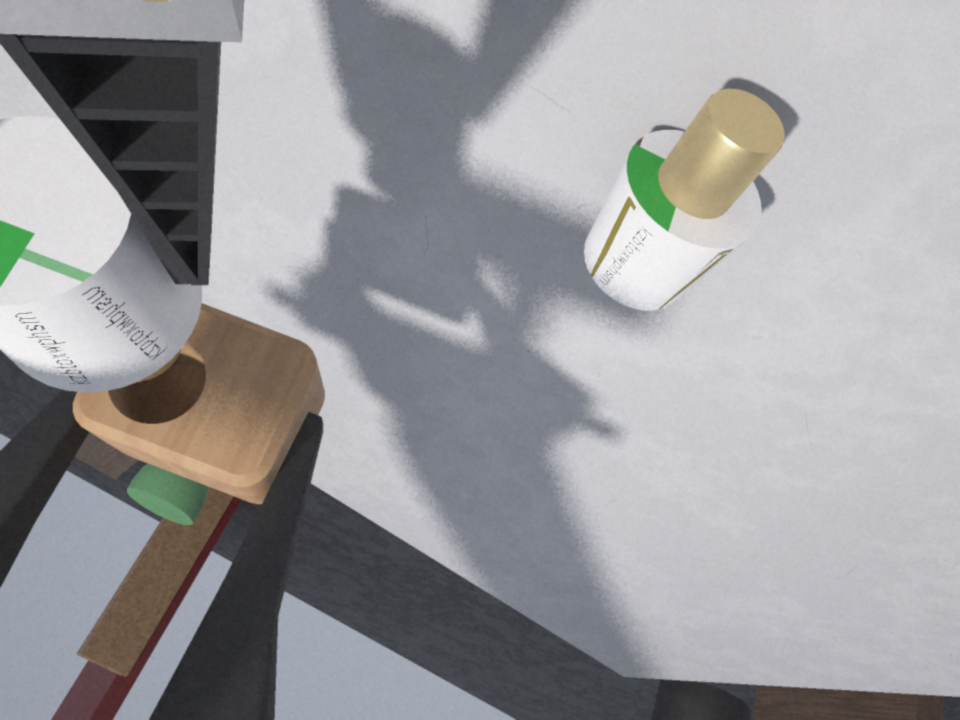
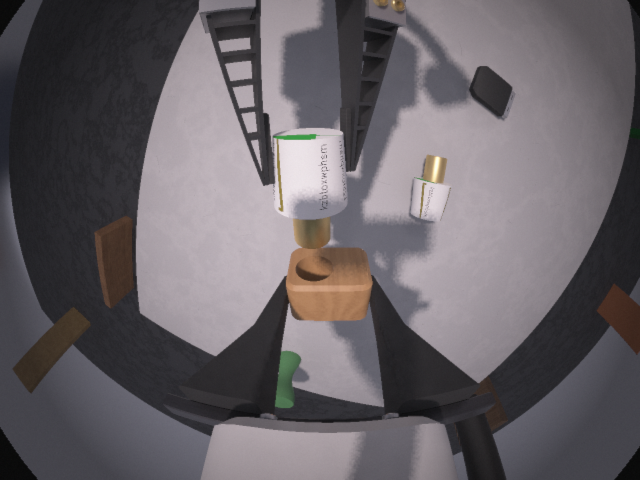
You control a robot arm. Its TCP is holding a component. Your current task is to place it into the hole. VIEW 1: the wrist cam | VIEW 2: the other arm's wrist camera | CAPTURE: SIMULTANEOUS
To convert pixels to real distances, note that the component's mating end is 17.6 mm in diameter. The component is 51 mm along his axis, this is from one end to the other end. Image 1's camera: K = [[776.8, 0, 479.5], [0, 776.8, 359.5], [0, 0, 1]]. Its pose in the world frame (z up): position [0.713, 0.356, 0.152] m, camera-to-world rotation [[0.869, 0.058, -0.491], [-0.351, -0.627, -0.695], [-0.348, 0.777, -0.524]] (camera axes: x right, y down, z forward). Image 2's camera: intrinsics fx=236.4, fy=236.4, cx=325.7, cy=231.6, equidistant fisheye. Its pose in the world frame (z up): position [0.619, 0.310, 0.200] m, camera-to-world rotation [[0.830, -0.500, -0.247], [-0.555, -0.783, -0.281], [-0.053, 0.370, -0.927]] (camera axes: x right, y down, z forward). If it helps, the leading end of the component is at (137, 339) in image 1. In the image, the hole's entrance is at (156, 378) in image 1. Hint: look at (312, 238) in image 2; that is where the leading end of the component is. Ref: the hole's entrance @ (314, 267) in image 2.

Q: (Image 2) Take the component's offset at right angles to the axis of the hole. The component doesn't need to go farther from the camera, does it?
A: No, it doesn't.
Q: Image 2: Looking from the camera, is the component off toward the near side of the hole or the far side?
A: Far side
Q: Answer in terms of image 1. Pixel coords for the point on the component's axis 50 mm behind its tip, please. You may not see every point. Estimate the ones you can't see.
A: (21, 209)
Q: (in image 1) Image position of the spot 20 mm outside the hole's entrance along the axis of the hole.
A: (127, 346)
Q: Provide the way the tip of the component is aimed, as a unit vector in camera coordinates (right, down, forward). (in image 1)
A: [-0.11, 0.32, 0.94]
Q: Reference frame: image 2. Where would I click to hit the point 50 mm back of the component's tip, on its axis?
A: (307, 134)
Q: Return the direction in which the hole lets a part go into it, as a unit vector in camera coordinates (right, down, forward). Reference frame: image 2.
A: [0.01, 0.83, 0.56]
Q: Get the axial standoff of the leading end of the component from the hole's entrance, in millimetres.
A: 17.0 mm
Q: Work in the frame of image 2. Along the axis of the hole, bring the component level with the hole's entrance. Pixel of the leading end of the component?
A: (314, 264)
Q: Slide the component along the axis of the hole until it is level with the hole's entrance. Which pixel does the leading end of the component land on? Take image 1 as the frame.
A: (161, 367)
